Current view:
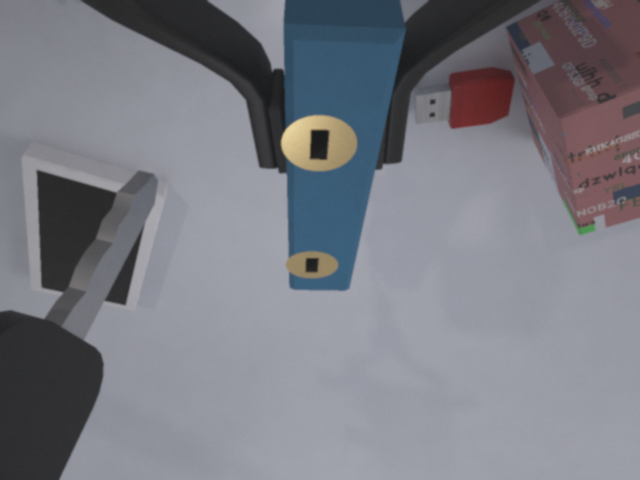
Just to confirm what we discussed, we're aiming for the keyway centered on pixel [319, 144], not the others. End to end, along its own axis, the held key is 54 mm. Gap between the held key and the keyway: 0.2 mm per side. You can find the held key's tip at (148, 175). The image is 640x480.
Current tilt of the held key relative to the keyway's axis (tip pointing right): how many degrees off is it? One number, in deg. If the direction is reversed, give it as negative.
13.1
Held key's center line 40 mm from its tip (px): (3, 440)
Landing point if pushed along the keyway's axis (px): (155, 151)
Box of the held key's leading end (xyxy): [138, 170, 158, 181]
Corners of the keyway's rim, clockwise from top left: (310, 129), (329, 129), (327, 159), (309, 159)
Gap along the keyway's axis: 5 mm

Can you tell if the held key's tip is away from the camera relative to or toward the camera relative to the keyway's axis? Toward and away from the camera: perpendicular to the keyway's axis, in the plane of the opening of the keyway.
Away

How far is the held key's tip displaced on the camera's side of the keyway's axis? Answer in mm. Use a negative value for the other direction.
-8
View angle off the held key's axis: 63.3°

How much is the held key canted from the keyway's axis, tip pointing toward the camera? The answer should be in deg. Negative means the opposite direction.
9.1

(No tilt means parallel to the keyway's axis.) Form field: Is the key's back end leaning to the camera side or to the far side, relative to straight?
The back end leans 9.1° to the far side.
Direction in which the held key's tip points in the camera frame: [0.25, -0.85, 0.46]
